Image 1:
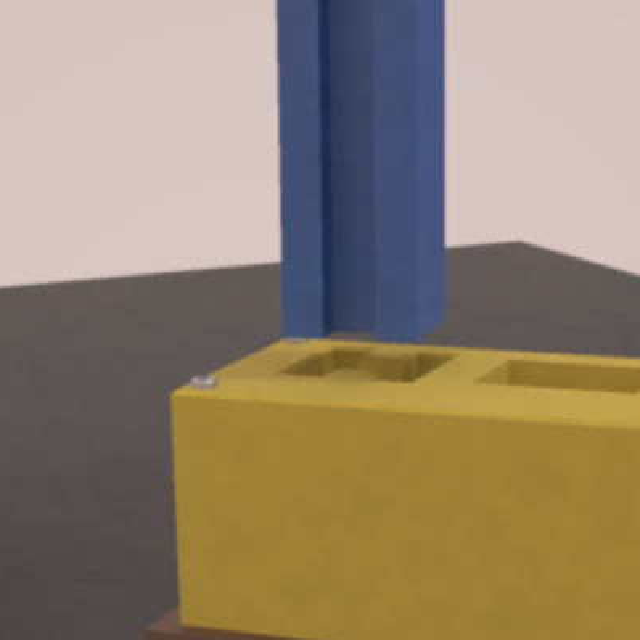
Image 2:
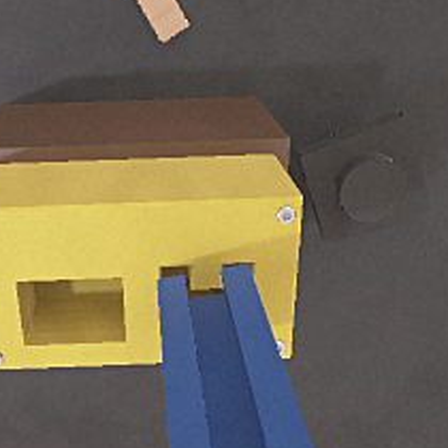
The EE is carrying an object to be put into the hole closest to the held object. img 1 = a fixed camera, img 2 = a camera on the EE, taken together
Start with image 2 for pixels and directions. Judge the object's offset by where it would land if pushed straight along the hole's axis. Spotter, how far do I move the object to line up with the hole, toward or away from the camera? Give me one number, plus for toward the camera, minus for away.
-2.7 mm
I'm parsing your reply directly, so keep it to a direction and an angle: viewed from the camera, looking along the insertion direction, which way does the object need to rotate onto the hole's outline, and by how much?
clockwise 9°
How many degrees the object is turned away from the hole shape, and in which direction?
9° counterclockwise
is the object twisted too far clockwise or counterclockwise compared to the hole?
counterclockwise
